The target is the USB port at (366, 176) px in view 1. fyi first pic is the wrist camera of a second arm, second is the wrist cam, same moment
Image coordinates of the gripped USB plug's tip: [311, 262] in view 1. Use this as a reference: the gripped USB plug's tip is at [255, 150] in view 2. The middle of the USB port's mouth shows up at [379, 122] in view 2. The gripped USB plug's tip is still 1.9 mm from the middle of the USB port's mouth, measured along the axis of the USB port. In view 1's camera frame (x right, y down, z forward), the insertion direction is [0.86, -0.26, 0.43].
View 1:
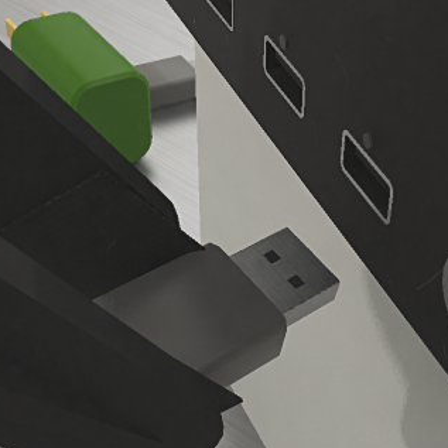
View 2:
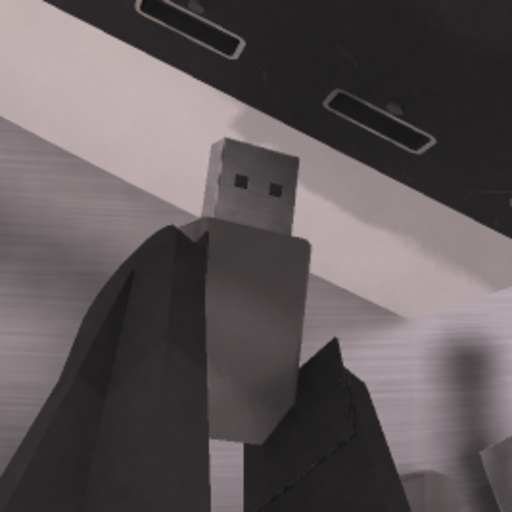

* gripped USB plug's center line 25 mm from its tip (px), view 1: [169, 340]
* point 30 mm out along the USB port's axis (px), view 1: [134, 228]
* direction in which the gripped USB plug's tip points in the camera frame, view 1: [0.68, -0.44, 0.58]
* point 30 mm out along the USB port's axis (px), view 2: [284, 349]
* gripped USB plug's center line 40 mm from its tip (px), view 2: [219, 437]
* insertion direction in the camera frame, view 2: [0.40, -0.82, 0.41]
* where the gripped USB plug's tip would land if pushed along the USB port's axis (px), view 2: [261, 138]
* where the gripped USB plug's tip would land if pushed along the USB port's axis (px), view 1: [323, 259]
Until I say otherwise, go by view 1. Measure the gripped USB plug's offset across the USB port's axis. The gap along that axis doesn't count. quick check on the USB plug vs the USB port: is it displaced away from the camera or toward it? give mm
away from the camera, 21.8 mm
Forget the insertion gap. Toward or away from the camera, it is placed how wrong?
Too far away from the camera
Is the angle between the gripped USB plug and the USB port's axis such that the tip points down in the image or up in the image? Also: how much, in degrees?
up, 12°
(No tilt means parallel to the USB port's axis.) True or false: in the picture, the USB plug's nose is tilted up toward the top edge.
True
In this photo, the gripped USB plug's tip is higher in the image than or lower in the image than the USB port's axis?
lower
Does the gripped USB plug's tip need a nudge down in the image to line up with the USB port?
no
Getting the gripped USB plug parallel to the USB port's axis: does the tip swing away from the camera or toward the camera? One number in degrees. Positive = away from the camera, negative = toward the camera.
-13
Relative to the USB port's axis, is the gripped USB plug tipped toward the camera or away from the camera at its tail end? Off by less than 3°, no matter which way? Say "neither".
toward
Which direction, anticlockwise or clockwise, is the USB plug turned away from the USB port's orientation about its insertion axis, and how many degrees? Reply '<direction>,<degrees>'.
clockwise,13
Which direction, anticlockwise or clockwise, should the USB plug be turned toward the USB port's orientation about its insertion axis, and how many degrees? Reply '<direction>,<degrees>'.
anticlockwise,13
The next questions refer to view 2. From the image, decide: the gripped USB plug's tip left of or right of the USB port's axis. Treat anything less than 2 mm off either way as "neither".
left
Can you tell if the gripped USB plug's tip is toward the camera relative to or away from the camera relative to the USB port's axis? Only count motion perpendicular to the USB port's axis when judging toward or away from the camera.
away
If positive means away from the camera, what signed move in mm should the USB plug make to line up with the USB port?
-19.8 mm
